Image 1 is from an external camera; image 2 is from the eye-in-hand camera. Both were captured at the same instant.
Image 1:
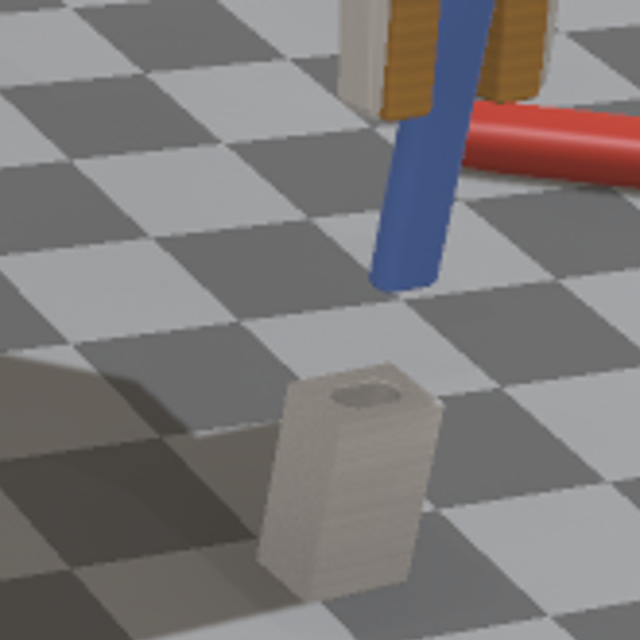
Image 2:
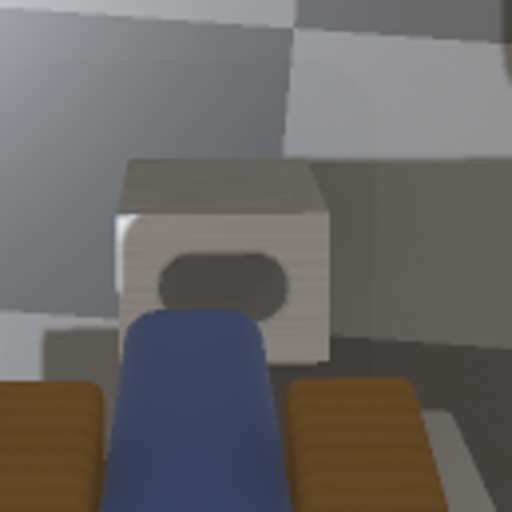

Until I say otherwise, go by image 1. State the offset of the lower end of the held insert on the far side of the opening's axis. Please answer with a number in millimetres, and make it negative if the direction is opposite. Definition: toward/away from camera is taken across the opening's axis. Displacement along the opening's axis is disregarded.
+2
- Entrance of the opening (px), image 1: (366, 393)
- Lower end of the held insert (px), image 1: (402, 283)
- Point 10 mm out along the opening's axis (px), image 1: (380, 322)
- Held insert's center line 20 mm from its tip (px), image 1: (432, 132)
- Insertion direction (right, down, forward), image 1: [-0.10, 0.77, 0.63]
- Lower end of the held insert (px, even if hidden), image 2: (193, 343)
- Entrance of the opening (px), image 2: (223, 289)
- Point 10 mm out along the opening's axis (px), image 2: (226, 322)
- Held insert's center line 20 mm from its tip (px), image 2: (194, 439)
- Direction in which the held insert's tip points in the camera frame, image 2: [0.02, -0.20, 0.98]
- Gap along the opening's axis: 15 mm
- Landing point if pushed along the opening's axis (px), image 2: (193, 290)
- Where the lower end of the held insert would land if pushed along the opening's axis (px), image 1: (380, 390)
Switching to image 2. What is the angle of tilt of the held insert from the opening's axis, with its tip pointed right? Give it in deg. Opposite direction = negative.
0.0
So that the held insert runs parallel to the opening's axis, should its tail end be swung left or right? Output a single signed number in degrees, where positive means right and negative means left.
0.0
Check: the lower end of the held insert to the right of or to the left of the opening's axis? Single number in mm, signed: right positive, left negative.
-2
